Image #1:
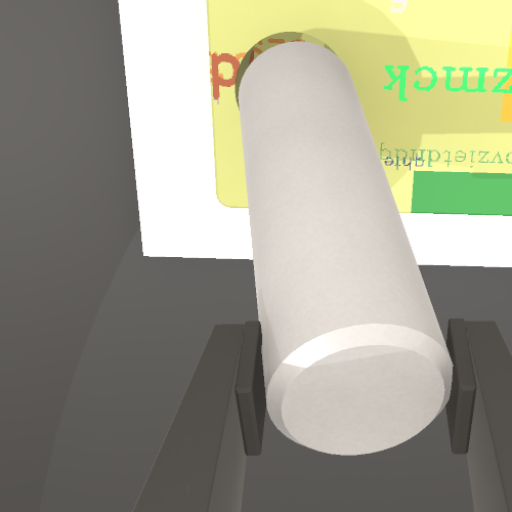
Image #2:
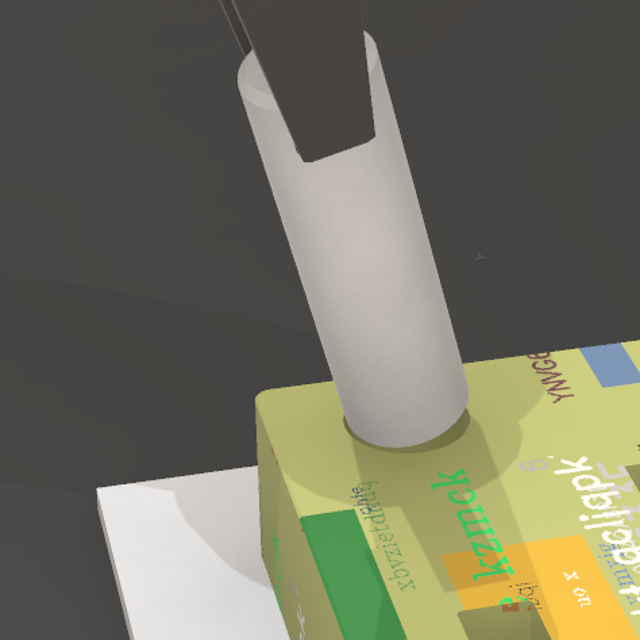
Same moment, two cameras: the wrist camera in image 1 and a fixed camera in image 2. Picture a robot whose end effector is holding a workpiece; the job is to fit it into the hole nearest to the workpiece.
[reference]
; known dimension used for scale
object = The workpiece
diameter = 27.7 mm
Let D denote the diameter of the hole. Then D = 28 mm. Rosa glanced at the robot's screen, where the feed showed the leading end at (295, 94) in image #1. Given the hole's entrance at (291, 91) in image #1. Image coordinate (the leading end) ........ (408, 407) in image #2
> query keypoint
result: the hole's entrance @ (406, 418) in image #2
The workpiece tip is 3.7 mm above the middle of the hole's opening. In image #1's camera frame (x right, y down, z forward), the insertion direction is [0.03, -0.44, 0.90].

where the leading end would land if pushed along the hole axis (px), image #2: (408, 421)

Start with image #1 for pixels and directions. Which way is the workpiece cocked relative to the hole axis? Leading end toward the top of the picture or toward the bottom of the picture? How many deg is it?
15° up

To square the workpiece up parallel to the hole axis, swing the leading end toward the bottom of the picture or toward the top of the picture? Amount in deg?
15° down

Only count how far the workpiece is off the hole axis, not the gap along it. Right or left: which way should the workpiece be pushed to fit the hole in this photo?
It should be pushed to the left.

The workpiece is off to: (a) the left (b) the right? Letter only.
b
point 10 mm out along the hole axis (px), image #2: (406, 379)
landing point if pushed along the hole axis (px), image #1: (297, 91)
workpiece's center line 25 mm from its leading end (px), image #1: (307, 146)
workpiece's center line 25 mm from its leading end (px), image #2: (384, 326)

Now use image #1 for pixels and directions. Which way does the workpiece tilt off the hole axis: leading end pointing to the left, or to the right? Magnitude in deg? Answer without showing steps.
9° left

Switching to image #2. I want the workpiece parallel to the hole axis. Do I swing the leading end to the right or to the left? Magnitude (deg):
12° left

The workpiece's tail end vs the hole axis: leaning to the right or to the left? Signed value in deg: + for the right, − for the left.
-12
